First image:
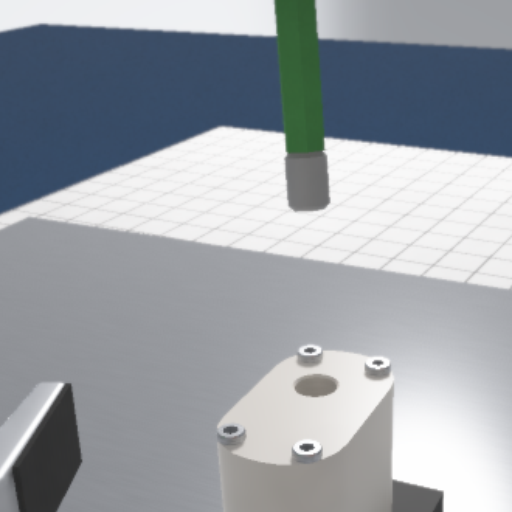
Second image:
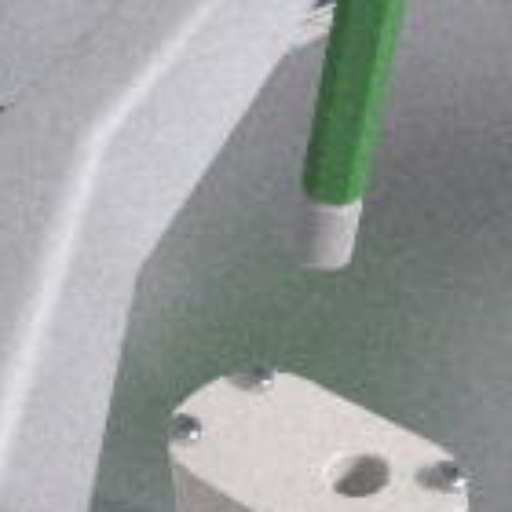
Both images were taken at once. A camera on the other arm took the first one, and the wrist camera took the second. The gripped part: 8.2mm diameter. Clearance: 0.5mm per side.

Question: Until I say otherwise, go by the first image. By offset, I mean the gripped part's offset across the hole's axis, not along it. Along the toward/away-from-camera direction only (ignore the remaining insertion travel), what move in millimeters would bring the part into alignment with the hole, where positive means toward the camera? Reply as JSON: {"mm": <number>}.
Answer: {"mm": -4.7}

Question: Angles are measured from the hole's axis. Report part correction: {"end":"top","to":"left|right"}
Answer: {"end":"top","to":"right"}

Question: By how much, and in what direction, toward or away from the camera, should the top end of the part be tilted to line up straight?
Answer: 10° toward the camera

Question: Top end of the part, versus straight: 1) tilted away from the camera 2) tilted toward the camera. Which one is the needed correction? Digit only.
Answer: 2
